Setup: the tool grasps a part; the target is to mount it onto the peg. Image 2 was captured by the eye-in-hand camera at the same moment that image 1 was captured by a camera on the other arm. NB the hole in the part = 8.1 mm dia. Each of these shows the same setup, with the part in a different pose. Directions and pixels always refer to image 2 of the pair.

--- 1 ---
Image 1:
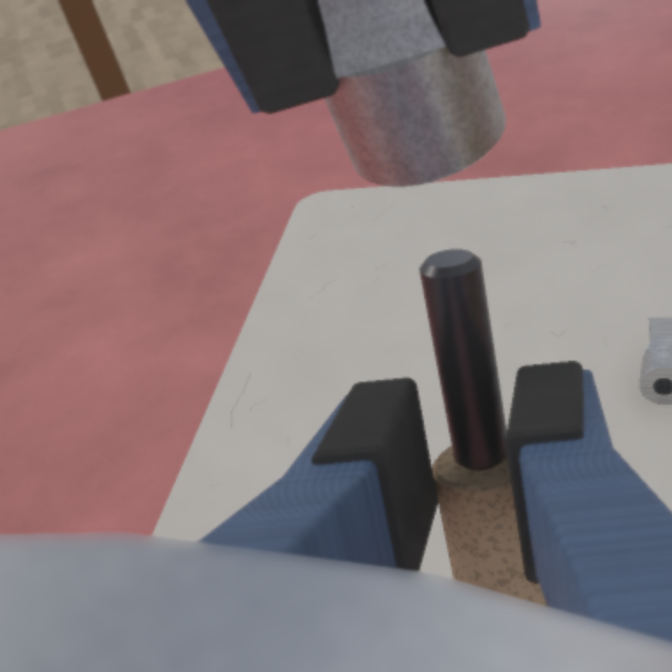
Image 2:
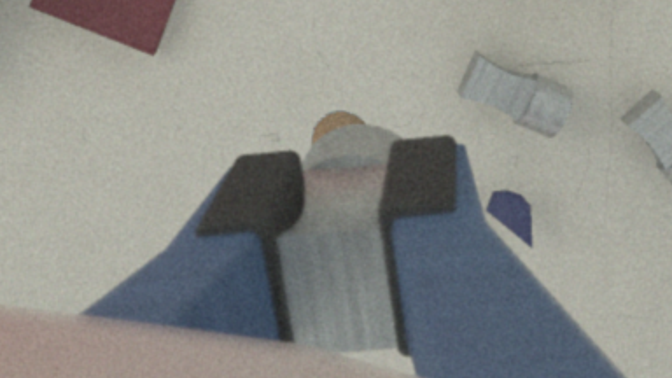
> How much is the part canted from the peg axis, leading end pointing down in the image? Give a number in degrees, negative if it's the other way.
-15

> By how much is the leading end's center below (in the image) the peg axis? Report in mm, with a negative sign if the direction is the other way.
-1

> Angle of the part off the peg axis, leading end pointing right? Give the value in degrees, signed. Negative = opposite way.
+8
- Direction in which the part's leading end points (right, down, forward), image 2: [-0.02, -0.38, 0.92]

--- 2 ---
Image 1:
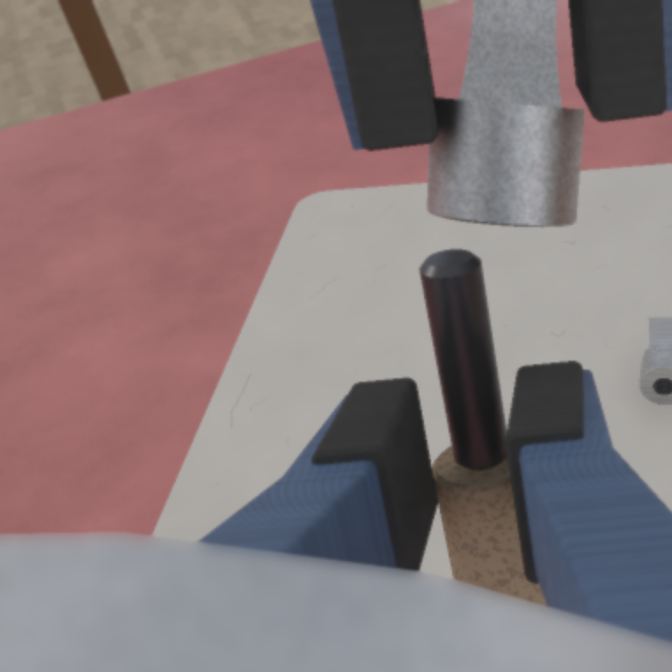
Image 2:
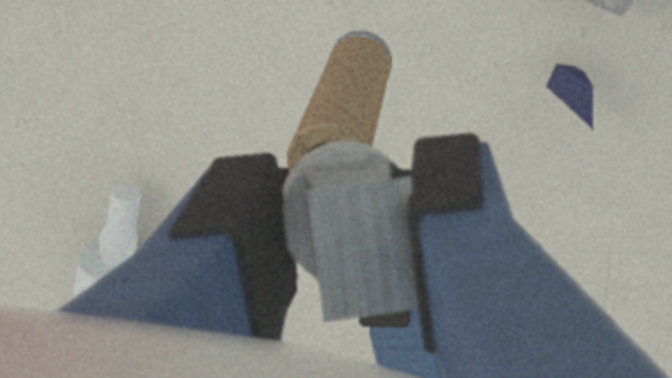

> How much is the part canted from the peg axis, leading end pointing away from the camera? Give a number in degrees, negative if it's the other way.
+16

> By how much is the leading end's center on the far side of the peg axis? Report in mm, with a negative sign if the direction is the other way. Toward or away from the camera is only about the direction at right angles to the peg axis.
-7

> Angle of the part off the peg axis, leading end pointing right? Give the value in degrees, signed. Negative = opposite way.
-5
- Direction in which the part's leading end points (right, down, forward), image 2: [-0.19, -0.15, 0.97]

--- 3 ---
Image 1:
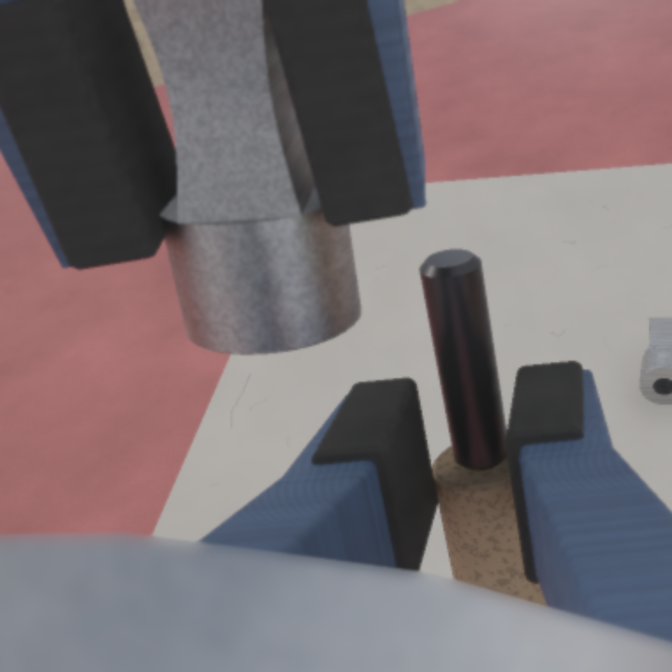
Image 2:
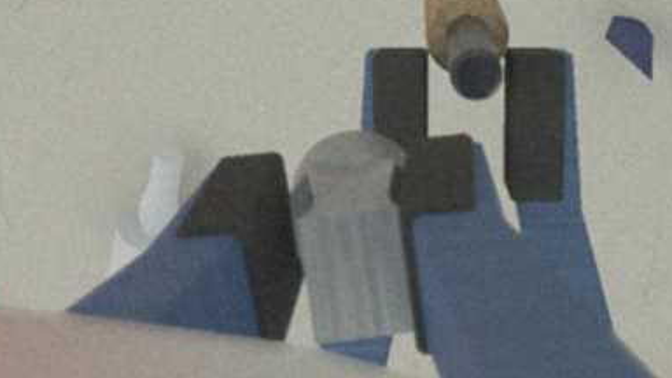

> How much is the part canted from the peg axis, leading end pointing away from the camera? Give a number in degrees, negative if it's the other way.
+3

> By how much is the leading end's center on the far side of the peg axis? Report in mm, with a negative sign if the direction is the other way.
+17

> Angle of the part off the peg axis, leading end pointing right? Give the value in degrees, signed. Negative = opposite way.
-3
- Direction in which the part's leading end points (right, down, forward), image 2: [-0.12, -0.29, 0.95]
